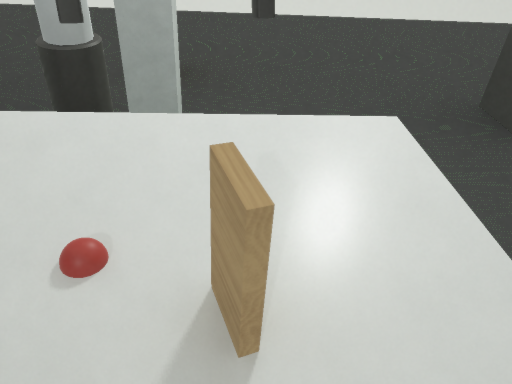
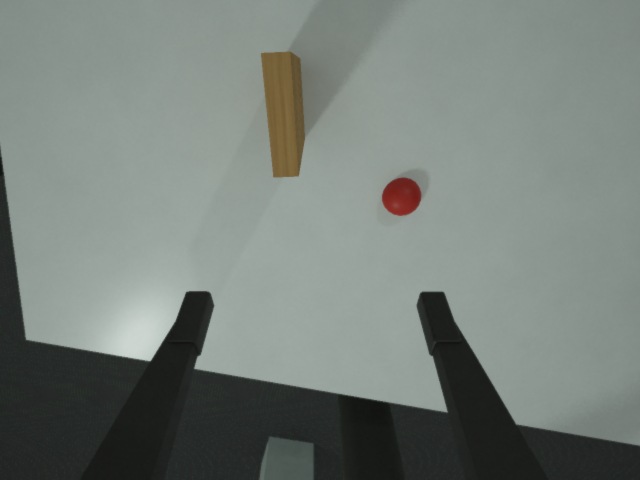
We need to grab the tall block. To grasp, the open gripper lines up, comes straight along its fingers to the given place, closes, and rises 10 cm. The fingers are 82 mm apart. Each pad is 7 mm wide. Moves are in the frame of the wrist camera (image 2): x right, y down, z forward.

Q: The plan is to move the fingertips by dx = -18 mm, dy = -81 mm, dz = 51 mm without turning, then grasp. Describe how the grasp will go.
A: It's held firmly, and lifts cleanly.
